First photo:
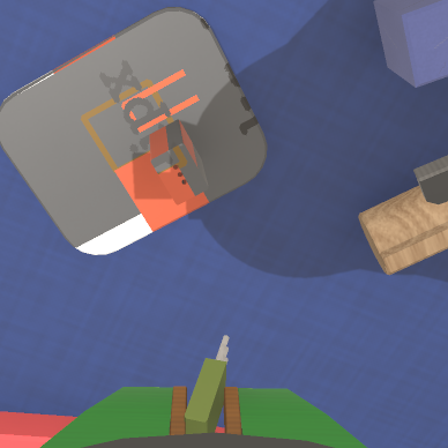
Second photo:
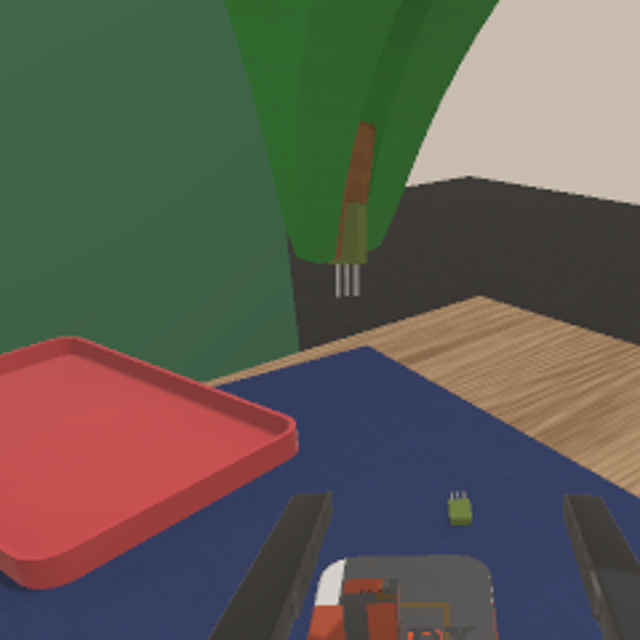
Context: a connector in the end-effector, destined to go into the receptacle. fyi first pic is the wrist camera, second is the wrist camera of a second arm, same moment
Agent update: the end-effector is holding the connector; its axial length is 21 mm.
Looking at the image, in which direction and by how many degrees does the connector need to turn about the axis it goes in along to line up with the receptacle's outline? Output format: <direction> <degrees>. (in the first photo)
counterclockwise 29

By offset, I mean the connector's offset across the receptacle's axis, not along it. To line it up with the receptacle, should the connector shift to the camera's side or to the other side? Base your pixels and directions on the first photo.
the other side

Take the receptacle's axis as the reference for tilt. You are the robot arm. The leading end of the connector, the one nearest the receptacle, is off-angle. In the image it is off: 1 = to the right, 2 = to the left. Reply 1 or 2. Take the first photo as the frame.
1

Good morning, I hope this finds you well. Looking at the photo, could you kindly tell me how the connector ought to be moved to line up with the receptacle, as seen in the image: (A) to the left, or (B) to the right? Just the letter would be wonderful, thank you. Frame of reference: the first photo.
A

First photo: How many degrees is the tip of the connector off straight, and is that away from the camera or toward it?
5°, toward the camera

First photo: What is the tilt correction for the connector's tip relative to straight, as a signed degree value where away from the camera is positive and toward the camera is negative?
+5°
